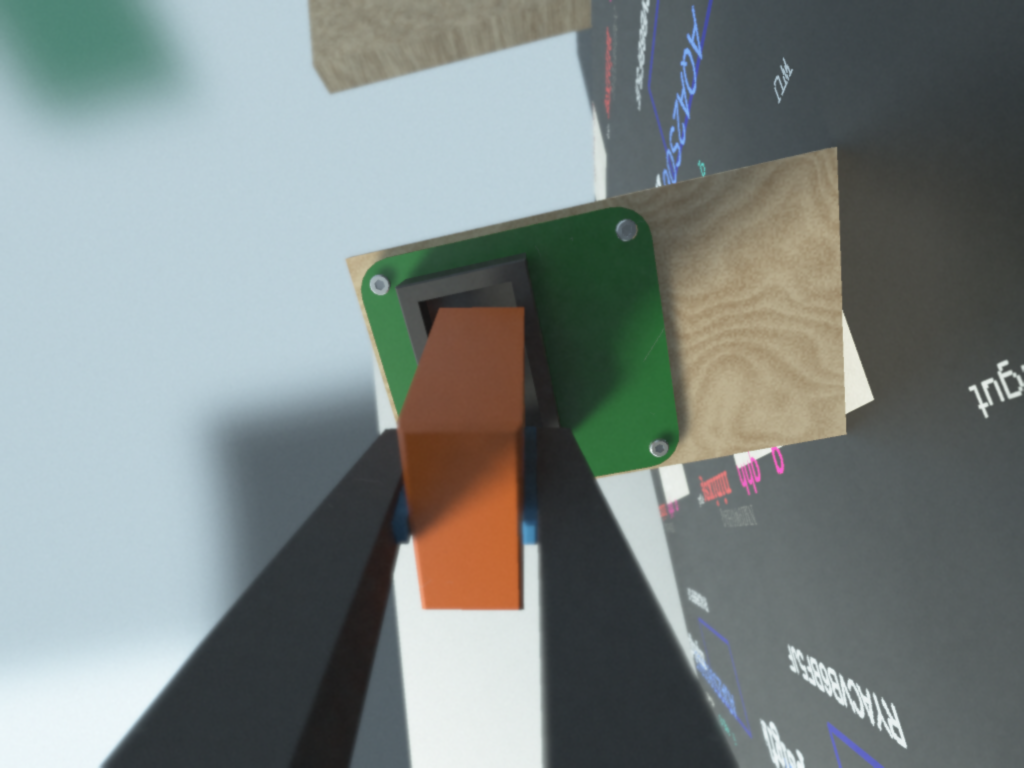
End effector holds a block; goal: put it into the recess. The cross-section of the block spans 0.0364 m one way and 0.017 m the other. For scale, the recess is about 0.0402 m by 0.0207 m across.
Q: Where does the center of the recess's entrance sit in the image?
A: (485, 378)
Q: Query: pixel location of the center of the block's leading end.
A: (485, 385)
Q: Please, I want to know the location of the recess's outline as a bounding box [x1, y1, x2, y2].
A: [417, 281, 548, 465]
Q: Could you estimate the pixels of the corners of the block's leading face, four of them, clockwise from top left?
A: (444, 310), (519, 309), (521, 450), (456, 450)
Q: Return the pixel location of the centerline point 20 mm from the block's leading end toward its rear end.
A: (478, 436)
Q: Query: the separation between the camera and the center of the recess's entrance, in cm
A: 12.9 cm
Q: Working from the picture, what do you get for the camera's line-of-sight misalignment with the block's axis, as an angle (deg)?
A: 29
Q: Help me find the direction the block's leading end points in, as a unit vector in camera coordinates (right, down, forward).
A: [0.02, -0.48, 0.88]
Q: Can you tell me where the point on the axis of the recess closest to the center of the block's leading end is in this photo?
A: (483, 385)
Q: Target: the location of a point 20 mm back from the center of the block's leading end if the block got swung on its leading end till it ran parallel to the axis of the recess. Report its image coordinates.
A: (477, 421)
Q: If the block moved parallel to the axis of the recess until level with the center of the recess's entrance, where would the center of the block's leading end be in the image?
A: (487, 378)
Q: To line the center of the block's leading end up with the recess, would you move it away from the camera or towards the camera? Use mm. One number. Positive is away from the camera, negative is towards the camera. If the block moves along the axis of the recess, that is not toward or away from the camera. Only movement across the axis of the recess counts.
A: +0.2
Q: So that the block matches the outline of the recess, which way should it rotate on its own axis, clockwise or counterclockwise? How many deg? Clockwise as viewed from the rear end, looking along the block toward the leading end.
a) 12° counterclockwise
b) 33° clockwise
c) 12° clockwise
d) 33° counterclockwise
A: a
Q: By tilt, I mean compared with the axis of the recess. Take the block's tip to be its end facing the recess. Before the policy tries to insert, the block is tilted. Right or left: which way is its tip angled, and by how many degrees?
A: Left, 2 degrees
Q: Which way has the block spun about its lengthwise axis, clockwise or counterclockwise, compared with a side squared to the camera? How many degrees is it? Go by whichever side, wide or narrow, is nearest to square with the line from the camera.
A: 9° counterclockwise
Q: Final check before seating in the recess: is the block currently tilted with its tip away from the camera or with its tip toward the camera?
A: It is tilted with its tip 9° toward the camera.
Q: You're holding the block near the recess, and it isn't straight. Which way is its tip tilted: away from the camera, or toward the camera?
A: toward
